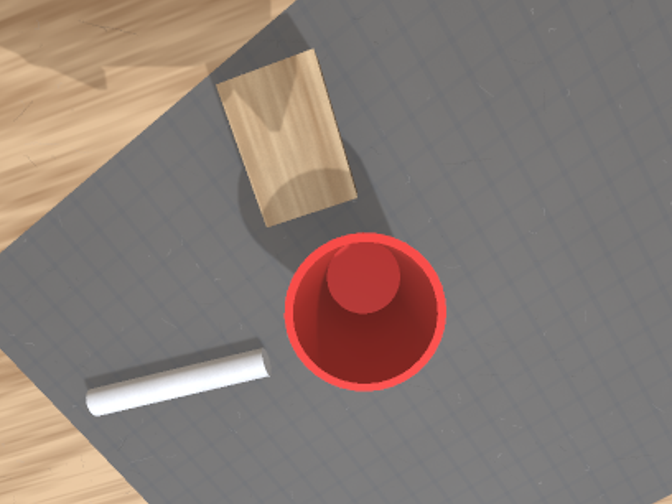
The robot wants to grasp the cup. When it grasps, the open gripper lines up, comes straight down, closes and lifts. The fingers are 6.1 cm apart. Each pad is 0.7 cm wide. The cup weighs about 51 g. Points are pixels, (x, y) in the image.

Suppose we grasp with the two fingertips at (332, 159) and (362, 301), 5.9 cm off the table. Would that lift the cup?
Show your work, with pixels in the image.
Way in: clear.
The fingers overlap it by 2.7 cm from their tips.
Width at the pads: 0.6 cm
Once gripped, the pads press on it head-on.
Weight: about 51 g
Center of mass: (364, 292), 3.0 cm horizontally from the middle of where it's gripped
The pads can hold that.
Answer: Yes
